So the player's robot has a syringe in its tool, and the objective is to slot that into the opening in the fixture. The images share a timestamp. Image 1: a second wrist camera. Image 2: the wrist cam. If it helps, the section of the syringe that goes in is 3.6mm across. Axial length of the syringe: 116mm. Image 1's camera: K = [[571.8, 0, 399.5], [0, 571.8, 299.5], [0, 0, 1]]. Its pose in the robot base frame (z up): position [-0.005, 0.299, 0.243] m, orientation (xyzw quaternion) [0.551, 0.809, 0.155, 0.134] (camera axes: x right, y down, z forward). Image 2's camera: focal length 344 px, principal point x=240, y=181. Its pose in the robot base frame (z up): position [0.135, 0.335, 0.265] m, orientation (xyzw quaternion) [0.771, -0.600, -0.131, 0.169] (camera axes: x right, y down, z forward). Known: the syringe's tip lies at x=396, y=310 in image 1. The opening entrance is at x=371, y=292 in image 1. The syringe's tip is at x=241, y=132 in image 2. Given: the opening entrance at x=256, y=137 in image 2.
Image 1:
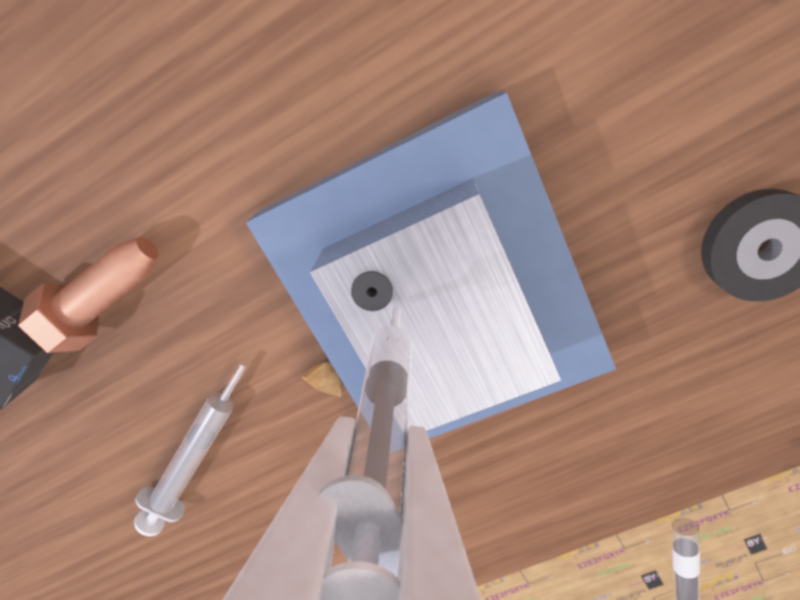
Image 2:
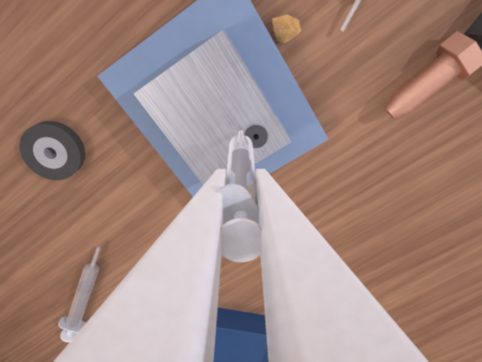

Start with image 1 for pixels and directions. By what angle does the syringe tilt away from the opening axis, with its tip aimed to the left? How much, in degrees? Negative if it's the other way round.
0

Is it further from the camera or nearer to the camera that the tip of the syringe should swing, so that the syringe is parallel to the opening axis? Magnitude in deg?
0°

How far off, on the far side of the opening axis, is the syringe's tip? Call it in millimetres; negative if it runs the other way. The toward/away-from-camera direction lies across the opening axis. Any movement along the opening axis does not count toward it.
+3.5

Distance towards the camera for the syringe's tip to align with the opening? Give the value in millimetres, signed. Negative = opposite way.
+3.5
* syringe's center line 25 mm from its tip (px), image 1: x=392, y=343
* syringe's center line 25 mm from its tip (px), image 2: x=241, y=145
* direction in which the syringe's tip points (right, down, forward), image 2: [0.00, -0.42, 0.91]
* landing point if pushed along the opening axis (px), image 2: x=241, y=130
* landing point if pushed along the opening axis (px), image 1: x=396, y=305

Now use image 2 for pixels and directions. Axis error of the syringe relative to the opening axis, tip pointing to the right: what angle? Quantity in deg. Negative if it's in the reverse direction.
0
